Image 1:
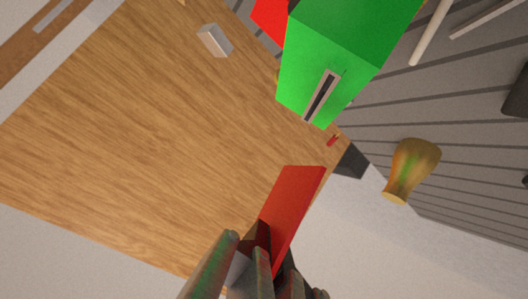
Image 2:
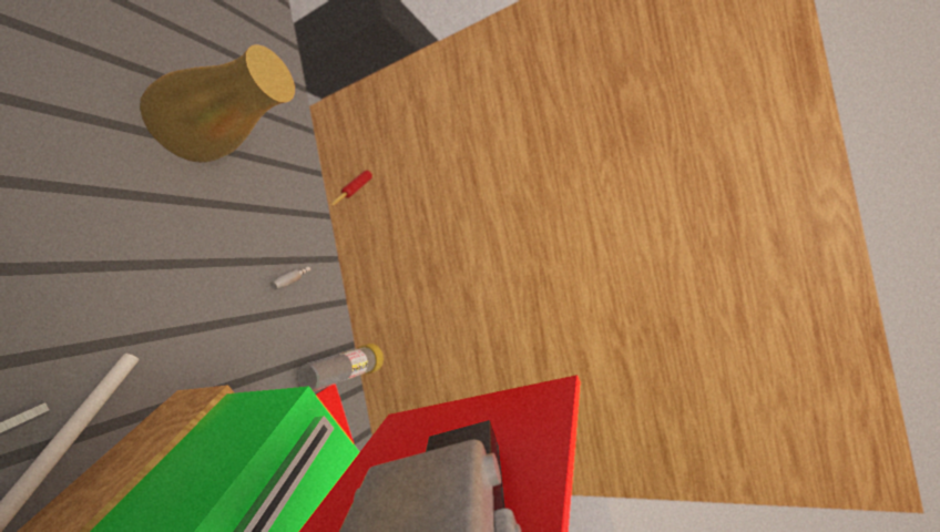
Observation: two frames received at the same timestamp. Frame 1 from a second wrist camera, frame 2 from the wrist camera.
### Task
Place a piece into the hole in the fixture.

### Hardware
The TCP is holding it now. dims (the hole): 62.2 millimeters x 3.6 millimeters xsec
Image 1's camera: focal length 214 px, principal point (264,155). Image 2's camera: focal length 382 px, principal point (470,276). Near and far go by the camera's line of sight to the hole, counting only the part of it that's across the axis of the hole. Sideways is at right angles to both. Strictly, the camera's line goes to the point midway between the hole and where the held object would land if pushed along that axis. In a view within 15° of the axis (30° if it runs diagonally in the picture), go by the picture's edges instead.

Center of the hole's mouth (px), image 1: (316,103)
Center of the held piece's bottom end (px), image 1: (300,166)
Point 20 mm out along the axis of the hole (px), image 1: (299,127)
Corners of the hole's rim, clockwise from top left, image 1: (329,73), (335,77), (307,121), (303,119)
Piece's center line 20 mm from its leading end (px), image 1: (285,196)
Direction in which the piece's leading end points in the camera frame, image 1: [0.47, -0.88, 0.13]
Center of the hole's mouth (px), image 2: (277,499)
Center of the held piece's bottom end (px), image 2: (340,482)
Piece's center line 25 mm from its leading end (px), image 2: (405,474)
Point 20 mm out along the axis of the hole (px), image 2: (317,502)
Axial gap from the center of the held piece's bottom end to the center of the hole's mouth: 0.040 m
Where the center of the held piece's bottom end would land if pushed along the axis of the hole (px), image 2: (253,478)
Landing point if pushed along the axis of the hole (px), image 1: (334,114)

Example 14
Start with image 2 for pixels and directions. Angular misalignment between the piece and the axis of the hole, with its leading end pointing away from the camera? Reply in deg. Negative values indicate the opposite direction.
4

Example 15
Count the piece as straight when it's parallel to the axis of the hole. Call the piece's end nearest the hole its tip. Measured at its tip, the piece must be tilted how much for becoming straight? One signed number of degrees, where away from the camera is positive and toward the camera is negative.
-4°

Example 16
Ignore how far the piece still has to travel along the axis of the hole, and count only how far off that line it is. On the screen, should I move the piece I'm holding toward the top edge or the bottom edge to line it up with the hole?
bottom

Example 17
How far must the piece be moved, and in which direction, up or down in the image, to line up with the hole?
6 mm down

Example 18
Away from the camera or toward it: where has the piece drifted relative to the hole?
Toward it

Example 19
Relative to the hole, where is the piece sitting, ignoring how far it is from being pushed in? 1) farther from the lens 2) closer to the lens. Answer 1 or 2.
2

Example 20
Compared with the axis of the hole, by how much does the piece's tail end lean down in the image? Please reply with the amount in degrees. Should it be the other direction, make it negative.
-6

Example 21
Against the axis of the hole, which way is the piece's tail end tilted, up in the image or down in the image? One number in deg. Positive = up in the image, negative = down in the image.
6

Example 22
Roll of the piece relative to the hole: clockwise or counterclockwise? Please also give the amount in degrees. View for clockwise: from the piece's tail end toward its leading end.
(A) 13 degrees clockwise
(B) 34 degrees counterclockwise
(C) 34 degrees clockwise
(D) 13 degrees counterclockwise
A

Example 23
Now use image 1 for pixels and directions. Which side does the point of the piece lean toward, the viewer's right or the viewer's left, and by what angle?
The viewer's left, 6°

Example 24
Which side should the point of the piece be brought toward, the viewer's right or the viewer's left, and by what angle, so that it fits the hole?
The viewer's right, 6°
